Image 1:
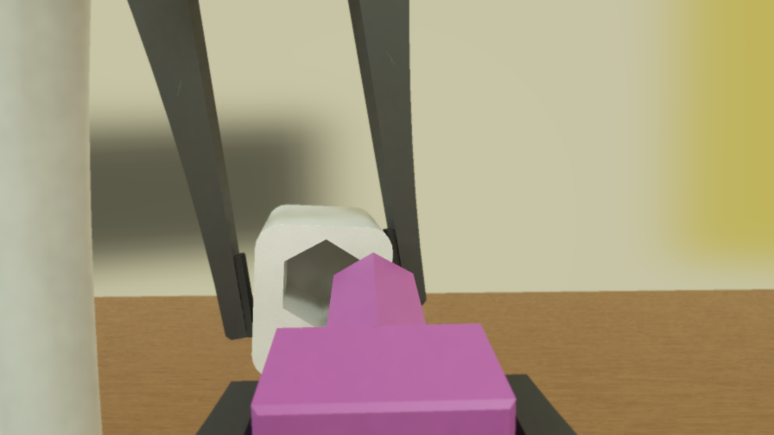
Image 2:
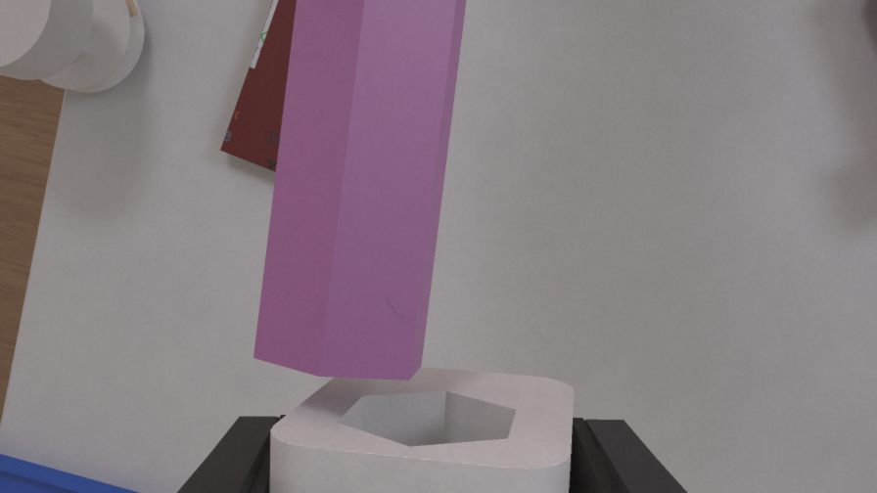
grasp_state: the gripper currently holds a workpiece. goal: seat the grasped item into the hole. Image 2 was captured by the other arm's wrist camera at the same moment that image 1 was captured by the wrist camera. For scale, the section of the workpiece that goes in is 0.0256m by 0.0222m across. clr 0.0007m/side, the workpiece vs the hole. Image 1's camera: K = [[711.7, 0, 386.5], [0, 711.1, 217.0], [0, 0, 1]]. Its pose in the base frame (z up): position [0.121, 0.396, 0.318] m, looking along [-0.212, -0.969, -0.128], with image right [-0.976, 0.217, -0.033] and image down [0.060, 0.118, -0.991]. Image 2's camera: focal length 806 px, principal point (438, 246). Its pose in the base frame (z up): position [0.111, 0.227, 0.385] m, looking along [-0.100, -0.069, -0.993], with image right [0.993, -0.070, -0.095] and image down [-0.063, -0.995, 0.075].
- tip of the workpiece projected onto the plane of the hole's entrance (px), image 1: (371, 291)
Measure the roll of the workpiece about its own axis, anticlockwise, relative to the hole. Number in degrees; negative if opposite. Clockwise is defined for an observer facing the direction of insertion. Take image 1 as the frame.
4
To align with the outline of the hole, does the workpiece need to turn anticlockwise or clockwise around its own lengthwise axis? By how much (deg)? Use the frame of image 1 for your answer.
4° clockwise
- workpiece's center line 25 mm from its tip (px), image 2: (361, 193)
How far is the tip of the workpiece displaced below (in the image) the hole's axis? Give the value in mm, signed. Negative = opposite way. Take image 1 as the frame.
2.0
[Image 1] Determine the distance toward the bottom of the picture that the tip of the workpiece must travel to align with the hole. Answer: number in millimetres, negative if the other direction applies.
-2.0
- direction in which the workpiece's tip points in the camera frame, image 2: [-0.12, 0.99, 0.01]
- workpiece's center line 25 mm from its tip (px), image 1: (375, 327)
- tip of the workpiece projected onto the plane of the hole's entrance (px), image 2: (339, 404)
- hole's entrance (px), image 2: (429, 415)
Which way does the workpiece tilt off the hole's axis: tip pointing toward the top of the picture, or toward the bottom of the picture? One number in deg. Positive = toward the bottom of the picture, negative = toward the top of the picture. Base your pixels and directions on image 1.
-5
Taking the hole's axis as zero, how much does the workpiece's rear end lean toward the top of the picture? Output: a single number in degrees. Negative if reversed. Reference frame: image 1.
-5
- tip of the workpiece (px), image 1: (373, 296)
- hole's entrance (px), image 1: (324, 285)
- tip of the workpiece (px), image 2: (340, 362)
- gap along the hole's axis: 6.3 mm
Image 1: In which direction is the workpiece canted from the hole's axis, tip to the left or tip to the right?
right
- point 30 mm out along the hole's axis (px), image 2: (438, 205)
